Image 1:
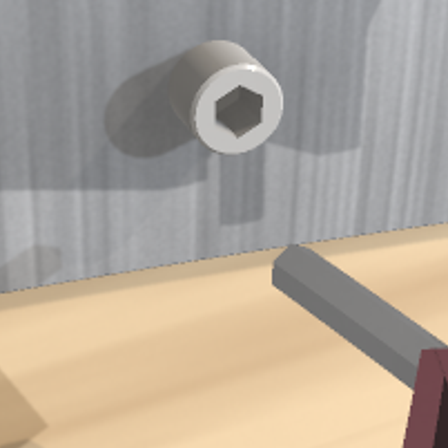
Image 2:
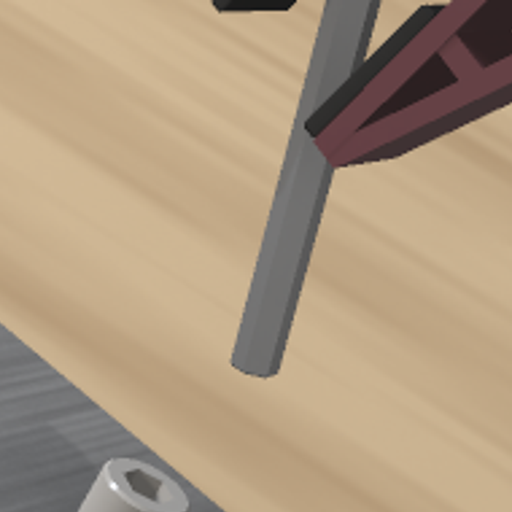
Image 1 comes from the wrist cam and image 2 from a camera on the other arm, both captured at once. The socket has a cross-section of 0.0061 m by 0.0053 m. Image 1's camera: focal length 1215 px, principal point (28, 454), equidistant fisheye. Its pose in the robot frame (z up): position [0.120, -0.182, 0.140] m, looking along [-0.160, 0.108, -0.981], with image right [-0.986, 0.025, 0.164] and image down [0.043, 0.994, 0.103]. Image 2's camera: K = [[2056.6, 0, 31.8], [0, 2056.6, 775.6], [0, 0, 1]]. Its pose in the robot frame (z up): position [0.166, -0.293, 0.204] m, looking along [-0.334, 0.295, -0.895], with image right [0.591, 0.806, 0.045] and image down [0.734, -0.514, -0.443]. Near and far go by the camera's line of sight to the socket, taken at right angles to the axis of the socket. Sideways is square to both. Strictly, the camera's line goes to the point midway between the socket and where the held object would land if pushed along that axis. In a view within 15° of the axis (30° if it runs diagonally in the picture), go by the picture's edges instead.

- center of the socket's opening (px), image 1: (238, 112)
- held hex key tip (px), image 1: (287, 264)
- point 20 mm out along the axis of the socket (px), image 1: (320, 201)
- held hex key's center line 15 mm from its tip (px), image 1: (391, 338)
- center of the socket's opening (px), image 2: (148, 486)
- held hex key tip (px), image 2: (253, 370)
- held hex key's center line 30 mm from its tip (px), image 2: (330, 85)
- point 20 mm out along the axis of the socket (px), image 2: (239, 330)
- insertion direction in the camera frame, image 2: [-0.43, 0.71, 0.56]
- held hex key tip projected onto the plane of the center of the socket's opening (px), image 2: (196, 466)
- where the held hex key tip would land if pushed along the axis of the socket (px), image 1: (240, 203)

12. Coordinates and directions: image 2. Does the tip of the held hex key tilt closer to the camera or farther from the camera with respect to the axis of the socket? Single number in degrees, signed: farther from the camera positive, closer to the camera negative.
-7

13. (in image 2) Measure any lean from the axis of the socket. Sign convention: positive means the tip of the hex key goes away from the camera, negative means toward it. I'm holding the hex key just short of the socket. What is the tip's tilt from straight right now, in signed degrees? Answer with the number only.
-7

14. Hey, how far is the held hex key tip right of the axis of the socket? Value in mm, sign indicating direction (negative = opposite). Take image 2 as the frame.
+3.4

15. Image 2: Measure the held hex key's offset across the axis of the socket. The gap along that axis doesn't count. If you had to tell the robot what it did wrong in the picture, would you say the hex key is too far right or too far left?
I'd say it's too far right.

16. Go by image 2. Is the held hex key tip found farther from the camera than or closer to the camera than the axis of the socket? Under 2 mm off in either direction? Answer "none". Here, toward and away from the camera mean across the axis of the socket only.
farther

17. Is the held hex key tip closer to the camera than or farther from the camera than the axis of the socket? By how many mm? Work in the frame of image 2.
farther, 10.5 mm

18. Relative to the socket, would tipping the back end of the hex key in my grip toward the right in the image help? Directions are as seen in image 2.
Yes

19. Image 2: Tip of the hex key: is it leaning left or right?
Right.

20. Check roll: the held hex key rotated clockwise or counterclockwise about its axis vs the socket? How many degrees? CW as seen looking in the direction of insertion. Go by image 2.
counterclockwise, 2 deg

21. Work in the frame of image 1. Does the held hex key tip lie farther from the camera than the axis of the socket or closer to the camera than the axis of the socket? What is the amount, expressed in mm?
farther, 9.1 mm

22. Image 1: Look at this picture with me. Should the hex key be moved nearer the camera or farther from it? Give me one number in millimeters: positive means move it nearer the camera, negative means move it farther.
+9.1 mm
